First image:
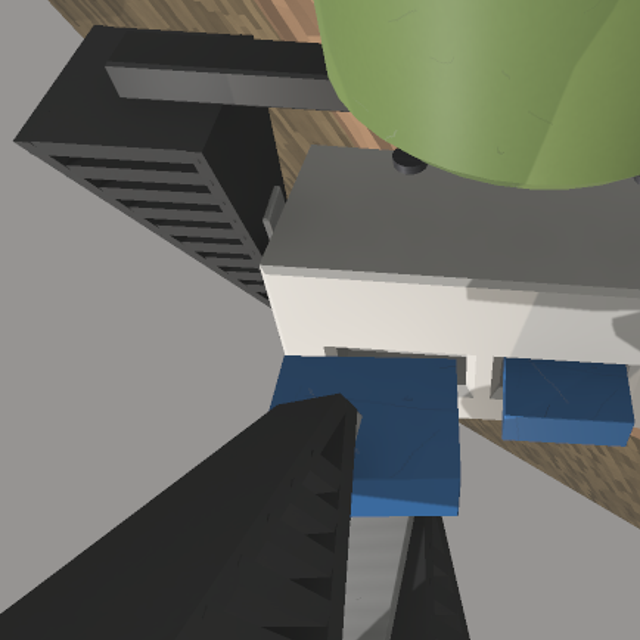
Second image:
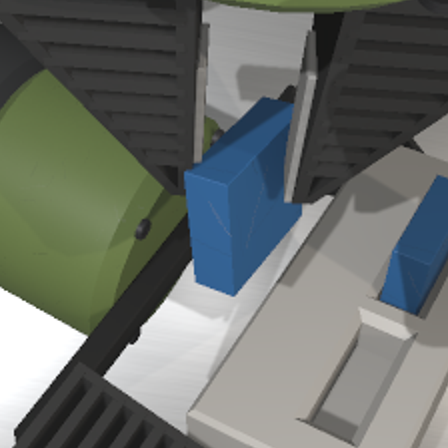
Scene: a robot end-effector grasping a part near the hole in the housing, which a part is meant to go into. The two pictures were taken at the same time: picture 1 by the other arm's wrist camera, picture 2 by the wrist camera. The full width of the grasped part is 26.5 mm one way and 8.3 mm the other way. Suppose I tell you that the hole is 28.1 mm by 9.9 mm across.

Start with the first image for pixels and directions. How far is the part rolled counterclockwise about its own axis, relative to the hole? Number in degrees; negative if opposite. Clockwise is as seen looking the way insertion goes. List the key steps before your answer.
Across its leading end, its midline runs from (288, 375) to (455, 377)
Matched to the hole, that would run from (288, 376) to (455, 376)
So it's rolled about 1° clockwise
Answer: -1
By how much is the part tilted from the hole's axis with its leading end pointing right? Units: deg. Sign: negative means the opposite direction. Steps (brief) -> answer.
Leading end at (372, 376)
20 mm back along its center line: (362, 471)
If it were straight, that would be at (351, 481)
The difference has a component of 9.5 px right
At about 7.34 px/mm, that's 9.5 / 7.34 = 1.3 mm
Its back end leans asin(1.3 / 20) = 4° that way, so its leading end points left
Answer: -4
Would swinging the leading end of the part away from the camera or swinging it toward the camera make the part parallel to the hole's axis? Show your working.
If it were straight, the part would be seen about 49° from end-on
It's seen about 41° from end-on
Its back end leans 49 - 41 = 8° toward the camera, so its leading end points away from the camera
Answer: toward
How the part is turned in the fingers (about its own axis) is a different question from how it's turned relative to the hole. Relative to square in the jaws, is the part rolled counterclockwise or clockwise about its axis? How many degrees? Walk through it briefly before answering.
Across its leading end, its midline runs from (288, 375) to (455, 377)
Square in the fingers, that would run from (304, 404) to (445, 346)
So it's rolled about 29° clockwise
Answer: 29° clockwise
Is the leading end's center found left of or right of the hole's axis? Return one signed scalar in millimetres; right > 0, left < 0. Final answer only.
-5.1
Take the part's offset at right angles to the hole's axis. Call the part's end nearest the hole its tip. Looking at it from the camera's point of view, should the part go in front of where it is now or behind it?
behind
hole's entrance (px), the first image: (401, 373)
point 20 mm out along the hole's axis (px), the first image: (389, 447)
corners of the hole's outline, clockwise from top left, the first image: (334, 353), (466, 361), (465, 391), (340, 384)
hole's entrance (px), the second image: (358, 373)
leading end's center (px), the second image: (250, 248)
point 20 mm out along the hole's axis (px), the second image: (372, 314)
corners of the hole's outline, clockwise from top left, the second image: (363, 316), (406, 334), (352, 435), (306, 414)
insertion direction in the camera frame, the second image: [0.00, 0.60, 0.80]
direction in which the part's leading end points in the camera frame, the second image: [0.06, 0.70, 0.71]
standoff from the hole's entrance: 24.5 mm
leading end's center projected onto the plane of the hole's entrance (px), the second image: (247, 325)
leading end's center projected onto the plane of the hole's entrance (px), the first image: (392, 279)
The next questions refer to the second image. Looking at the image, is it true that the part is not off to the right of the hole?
Yes
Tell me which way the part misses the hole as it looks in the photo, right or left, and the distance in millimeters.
Left, 24.4 millimeters
